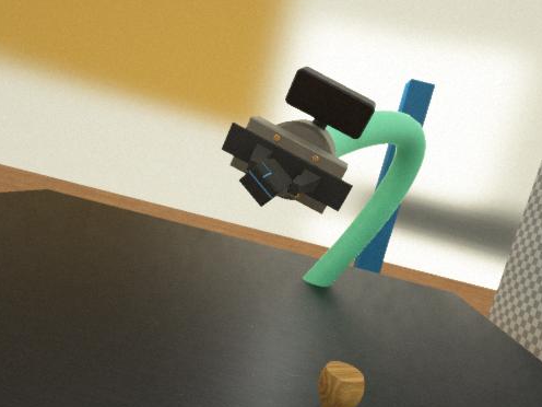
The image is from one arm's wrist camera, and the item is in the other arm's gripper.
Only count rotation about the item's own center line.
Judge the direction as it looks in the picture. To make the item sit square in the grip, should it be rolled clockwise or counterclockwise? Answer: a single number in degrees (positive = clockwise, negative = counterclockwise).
-22
